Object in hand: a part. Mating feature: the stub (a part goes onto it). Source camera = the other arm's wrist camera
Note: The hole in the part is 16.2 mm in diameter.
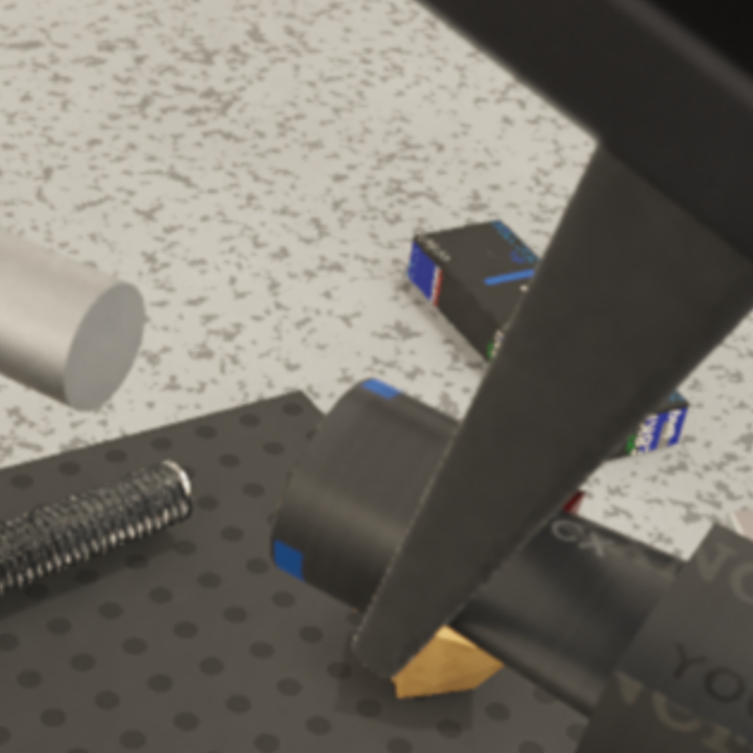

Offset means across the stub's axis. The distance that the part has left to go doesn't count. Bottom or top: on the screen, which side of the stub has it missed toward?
bottom
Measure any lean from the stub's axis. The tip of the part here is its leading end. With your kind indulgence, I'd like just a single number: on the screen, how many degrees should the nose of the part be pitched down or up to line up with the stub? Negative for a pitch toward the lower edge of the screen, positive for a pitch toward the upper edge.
-3°
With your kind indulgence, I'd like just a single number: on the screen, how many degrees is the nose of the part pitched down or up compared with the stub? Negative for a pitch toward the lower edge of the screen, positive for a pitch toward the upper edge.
+3°
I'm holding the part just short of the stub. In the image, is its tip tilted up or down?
Up
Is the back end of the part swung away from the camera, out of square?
Yes
